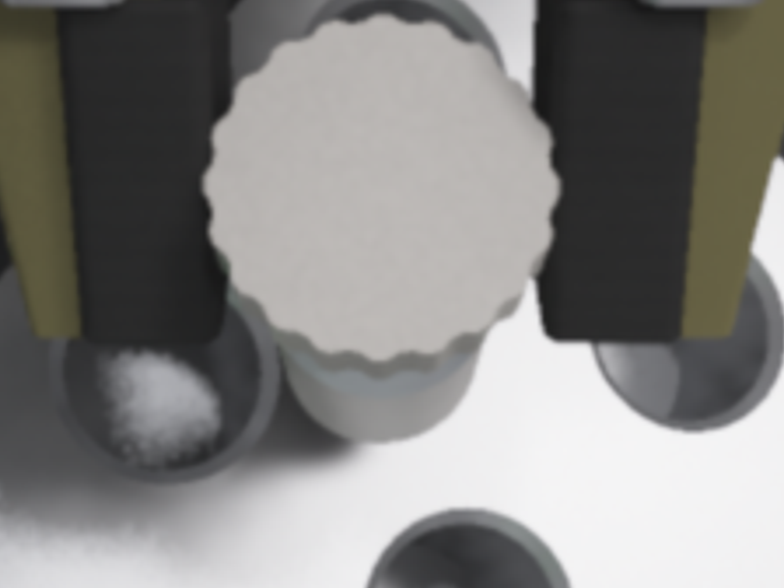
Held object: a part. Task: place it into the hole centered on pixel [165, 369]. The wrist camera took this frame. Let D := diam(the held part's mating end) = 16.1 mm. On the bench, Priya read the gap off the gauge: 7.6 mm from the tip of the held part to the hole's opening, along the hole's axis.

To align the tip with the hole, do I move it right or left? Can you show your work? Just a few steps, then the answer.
Tip at (381, 349), hole at (165, 369)
Gap along the axis ≈ 7.6 mm
Pushed straight in, it lands at (360, 364)
Its miss has a component of 194.4 px right
Scale that way ≈ 11.57 px/mm
Offset = 194.4 / 11.57 = 16.8 mm
Final answer: Left

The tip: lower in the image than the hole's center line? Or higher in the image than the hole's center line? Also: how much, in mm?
1.1 mm higher

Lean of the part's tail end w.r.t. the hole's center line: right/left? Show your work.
Tip at (381, 349)
50 mm back along its center line: (381, 192)
If it were straight, that would be at (589, 197)
The difference has a component of 201.2 px left
At about 16.54 px/mm, that's 201.2 / 16.54 = 12.2 mm
Its tail end leans asin(12.2 / 50) = 14° that way, so its tip points right
Final answer: Left
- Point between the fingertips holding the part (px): (381, 286)
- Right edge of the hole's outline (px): (264, 373)
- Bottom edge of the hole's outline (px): (164, 468)
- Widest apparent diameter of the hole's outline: 202 px
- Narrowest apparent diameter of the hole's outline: 194 px
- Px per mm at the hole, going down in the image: 11.7
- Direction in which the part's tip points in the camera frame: [0.00, 0.13, 0.99]
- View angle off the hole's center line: 13 deg
